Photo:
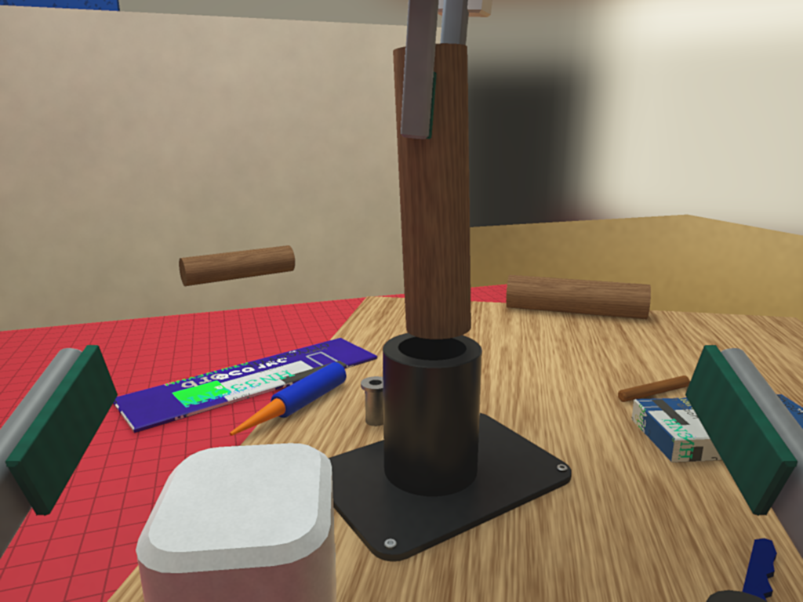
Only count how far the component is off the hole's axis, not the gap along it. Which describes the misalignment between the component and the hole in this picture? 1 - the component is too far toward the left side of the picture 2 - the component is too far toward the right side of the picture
2
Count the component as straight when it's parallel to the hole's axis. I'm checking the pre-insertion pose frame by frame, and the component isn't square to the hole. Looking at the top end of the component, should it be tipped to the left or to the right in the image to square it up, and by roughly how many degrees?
To the right, about 3°
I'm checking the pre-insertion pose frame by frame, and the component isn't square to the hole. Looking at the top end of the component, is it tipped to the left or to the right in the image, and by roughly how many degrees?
To the left, about 3°
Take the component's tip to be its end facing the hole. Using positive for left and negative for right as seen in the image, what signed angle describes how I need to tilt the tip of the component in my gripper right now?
3°
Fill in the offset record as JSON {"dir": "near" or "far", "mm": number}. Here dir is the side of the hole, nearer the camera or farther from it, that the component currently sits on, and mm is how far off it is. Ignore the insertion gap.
{"dir": "far", "mm": 9.7}
